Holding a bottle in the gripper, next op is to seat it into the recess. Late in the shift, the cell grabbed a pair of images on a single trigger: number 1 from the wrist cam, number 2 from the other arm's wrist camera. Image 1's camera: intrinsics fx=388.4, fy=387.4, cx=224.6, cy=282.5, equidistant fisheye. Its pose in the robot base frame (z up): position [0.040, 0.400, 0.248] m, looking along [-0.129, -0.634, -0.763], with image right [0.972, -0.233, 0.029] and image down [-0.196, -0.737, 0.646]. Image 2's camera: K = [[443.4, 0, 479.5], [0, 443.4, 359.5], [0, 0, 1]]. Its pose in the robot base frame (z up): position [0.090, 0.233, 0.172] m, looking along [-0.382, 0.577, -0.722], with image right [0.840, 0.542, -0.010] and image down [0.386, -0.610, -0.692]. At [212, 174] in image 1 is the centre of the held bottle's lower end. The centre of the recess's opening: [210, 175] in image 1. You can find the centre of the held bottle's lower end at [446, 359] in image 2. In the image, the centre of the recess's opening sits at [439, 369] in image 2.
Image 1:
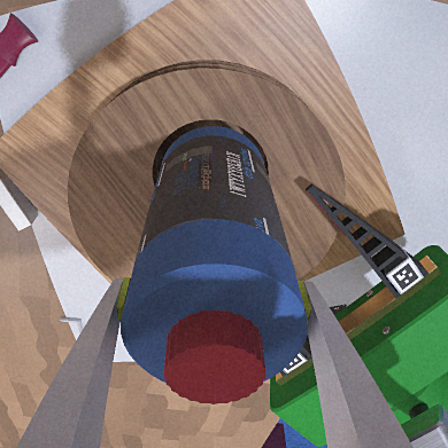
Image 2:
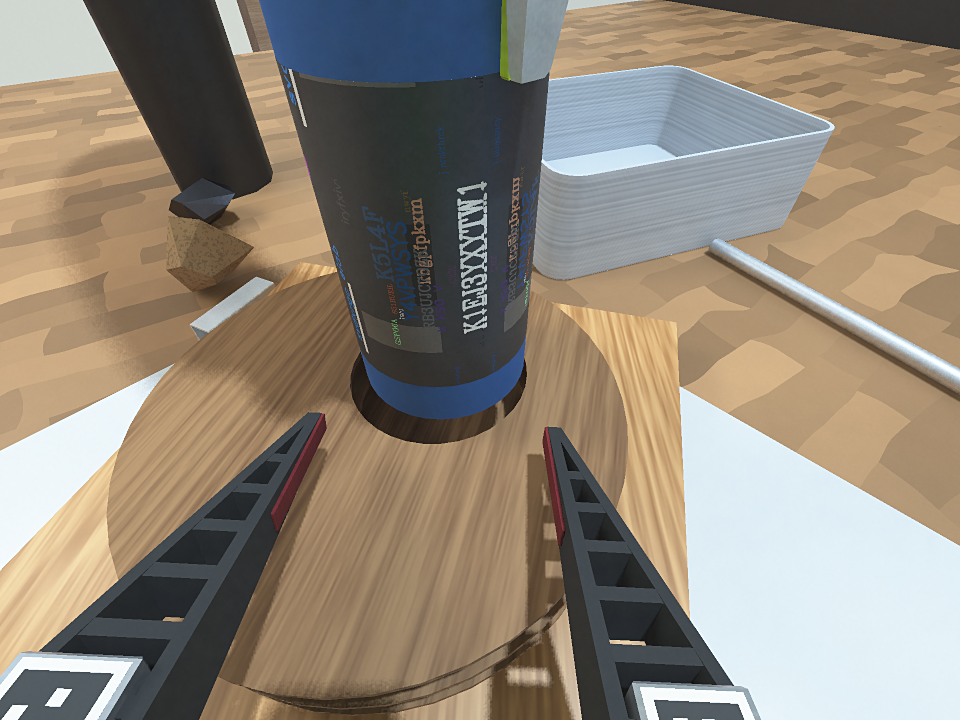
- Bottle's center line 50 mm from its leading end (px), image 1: [213, 222]
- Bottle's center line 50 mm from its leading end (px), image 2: [434, 233]
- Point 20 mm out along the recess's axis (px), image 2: [434, 328]
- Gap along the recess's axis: 4.2 mm
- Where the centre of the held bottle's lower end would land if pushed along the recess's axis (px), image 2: [446, 367]
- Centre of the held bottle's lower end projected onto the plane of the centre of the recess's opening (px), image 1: [212, 170]

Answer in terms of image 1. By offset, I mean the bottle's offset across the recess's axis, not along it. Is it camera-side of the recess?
Yes.

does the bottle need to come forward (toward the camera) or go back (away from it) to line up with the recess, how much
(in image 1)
back, 2.5 mm
